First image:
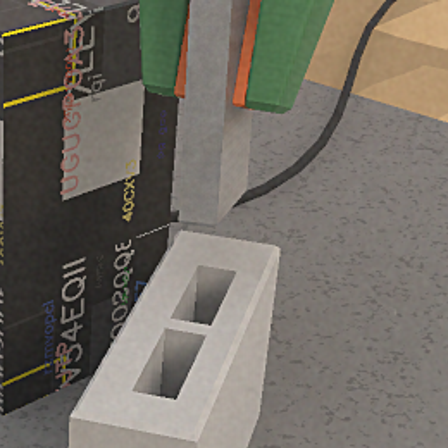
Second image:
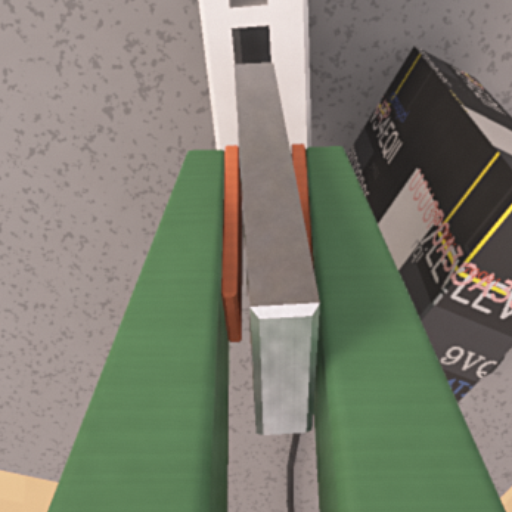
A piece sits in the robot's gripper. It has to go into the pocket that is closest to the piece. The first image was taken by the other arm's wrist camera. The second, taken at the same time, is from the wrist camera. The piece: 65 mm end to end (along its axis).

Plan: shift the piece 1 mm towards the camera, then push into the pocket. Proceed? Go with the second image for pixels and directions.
No. Tilt the piece's back end 3° left and 6° towards the camera, pivoting on its tip. Twist it 3° counterclockwise, as seen from its back end. Then make that move, and push it straight in.
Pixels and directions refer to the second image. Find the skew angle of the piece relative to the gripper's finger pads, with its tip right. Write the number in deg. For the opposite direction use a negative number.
-3
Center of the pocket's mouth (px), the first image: [204, 294]
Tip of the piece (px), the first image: [213, 209]
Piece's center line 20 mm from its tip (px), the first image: [220, 103]
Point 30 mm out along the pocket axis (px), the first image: [218, 148]
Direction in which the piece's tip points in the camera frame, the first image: [-0.02, 0.88, 0.47]
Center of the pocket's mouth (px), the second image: [254, 83]
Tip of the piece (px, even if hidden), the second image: [255, 118]
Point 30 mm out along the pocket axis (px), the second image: [253, 137]
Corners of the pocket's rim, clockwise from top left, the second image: [231, 28], [269, 25], [275, 132], [241, 135]
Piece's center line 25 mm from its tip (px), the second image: [263, 189]
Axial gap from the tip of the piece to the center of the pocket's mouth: 17 mm
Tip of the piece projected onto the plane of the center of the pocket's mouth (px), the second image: [255, 89]
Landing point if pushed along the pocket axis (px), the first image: [205, 290]
